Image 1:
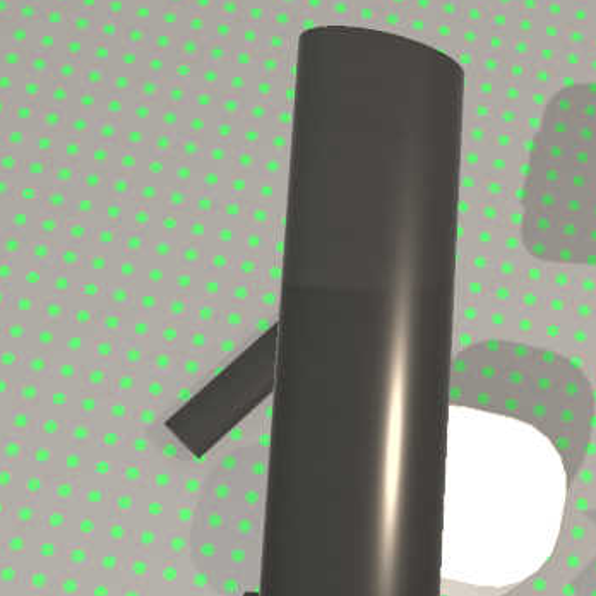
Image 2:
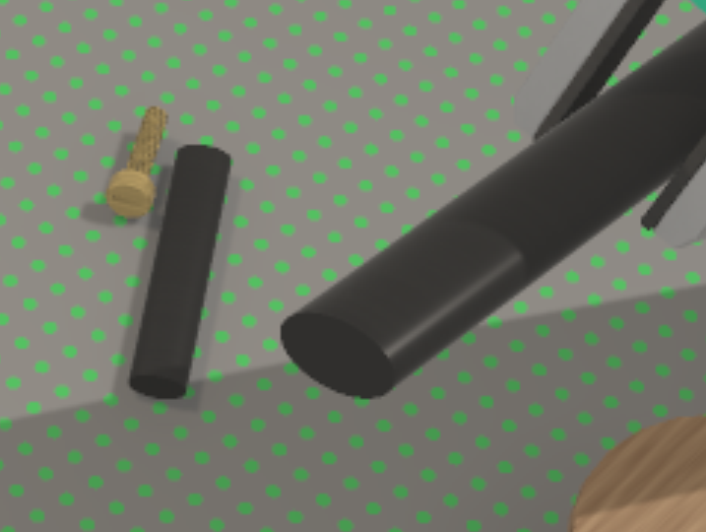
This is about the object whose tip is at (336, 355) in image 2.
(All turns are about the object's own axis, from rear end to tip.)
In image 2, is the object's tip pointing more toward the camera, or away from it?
toward

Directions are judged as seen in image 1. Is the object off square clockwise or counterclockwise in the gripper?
clockwise

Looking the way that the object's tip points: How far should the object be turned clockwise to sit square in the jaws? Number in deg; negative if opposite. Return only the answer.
-22

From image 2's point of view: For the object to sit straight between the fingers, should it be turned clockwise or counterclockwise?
clockwise

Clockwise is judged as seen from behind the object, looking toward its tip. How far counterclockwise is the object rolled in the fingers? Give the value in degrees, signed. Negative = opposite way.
-22
